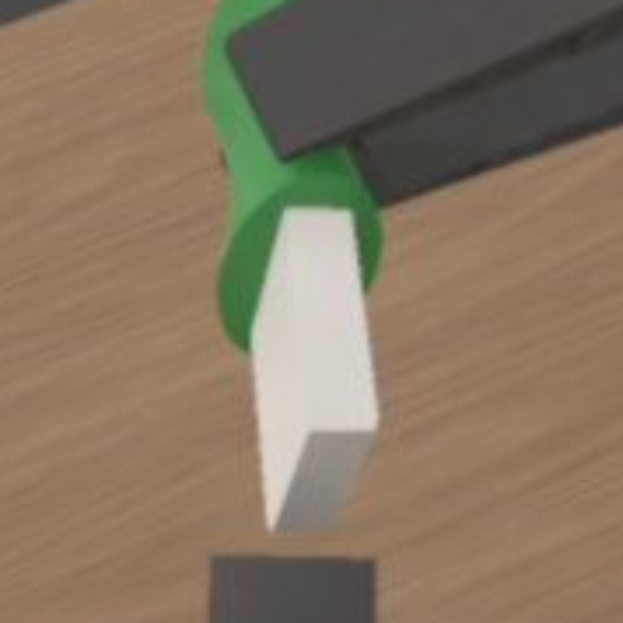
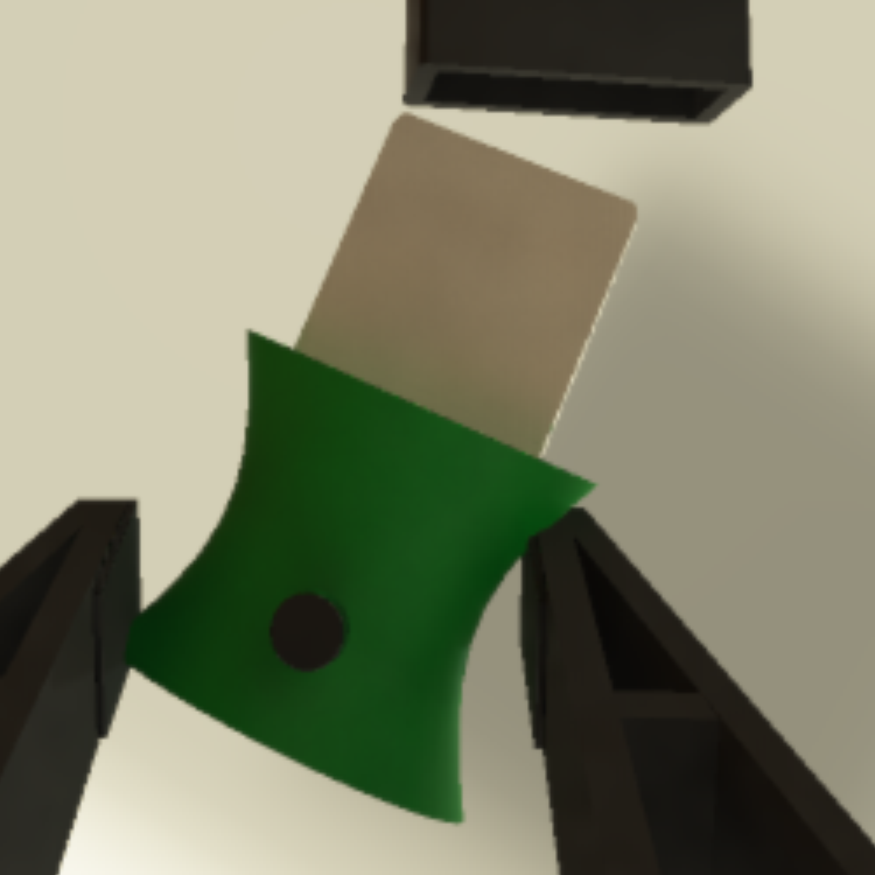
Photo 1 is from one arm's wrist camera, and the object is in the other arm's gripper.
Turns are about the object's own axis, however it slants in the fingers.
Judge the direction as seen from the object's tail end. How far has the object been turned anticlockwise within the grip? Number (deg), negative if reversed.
+8
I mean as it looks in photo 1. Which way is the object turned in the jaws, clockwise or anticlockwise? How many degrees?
8 degrees clockwise
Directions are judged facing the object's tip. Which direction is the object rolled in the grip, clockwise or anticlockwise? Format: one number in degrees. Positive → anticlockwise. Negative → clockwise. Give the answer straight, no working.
-8
